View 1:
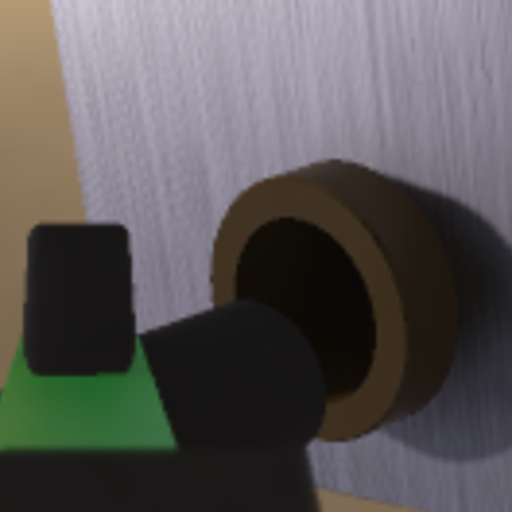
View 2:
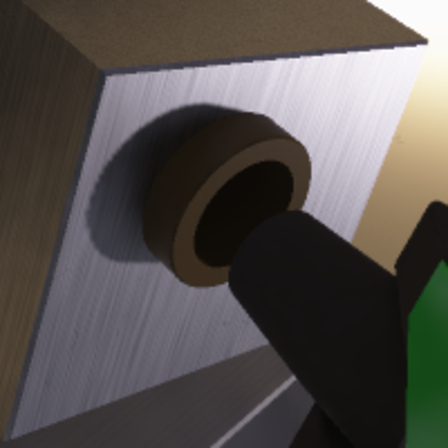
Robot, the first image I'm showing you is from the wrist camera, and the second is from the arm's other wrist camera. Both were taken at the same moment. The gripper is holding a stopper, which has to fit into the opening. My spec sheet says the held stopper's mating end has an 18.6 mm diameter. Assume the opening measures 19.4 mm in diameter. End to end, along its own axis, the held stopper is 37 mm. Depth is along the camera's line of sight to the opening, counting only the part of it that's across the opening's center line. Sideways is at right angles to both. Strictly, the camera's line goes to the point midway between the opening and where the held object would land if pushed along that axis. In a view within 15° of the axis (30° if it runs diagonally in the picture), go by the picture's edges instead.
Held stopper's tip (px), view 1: (259, 378)
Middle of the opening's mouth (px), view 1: (302, 312)
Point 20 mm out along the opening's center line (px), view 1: (153, 370)
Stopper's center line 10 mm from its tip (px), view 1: (189, 416)
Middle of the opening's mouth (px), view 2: (245, 214)
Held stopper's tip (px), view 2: (274, 257)
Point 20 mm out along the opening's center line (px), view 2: (334, 293)
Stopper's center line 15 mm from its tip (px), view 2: (340, 321)
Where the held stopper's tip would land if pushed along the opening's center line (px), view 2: (220, 208)
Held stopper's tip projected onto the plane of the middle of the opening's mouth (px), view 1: (350, 341)

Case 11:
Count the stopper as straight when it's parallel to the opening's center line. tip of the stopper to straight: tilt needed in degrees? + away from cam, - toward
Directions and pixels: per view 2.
-6°

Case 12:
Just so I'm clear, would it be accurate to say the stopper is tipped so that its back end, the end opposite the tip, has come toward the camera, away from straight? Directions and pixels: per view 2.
Yes

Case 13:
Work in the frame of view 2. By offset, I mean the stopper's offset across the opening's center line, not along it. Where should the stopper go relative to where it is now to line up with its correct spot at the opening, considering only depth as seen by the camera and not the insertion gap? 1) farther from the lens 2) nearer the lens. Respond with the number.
1
